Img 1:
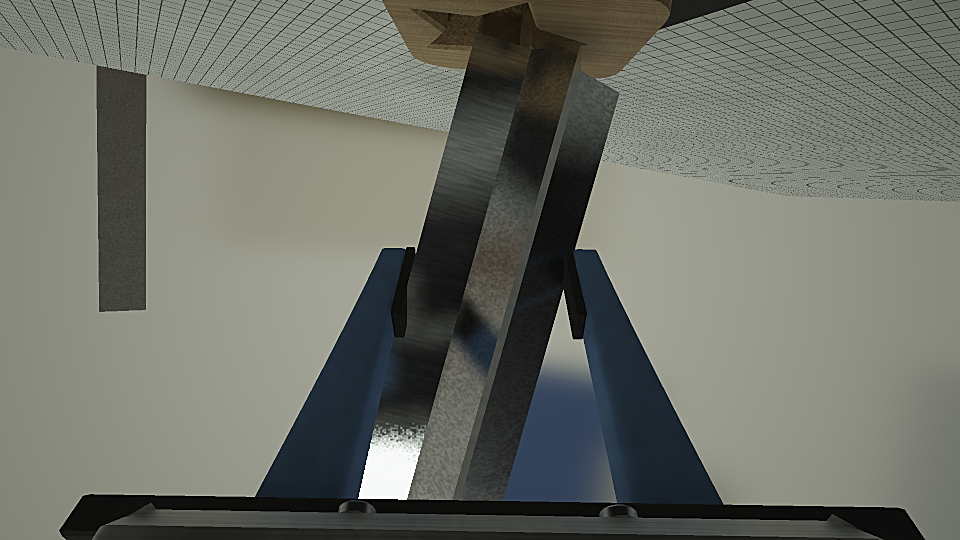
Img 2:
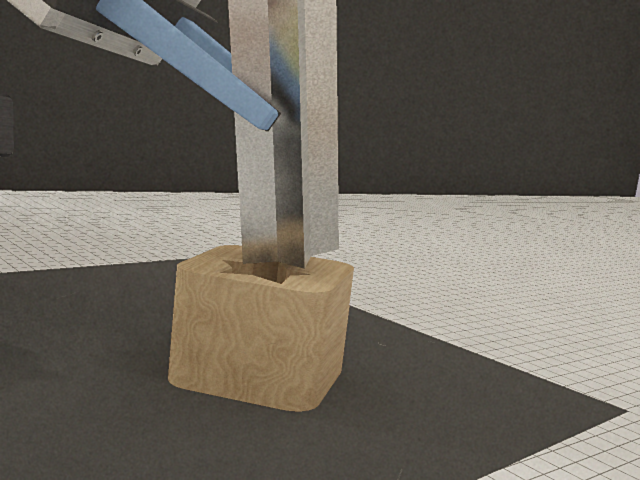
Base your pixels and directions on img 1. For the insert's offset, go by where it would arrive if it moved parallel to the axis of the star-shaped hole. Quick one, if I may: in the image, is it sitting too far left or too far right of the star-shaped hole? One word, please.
right
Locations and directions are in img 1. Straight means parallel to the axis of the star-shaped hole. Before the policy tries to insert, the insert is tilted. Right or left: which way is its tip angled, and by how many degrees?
Right, 10 degrees
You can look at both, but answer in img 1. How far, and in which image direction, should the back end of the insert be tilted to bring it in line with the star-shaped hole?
10° to the right
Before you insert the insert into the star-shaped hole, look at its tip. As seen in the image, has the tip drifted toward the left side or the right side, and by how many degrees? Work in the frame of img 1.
The right side, 10 degrees
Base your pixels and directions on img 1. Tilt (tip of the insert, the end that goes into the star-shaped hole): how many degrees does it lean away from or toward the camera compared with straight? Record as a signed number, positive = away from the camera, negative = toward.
5°
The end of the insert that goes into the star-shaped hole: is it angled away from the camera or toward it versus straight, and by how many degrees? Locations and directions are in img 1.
Away from the camera, 5°
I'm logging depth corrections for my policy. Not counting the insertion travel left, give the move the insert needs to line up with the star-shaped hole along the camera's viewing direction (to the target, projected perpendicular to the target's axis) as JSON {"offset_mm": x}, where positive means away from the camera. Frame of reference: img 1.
{"offset_mm": -5.9}
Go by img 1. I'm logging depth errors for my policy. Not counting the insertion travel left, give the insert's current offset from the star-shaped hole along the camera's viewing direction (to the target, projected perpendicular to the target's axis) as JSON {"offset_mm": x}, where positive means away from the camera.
{"offset_mm": 5.9}
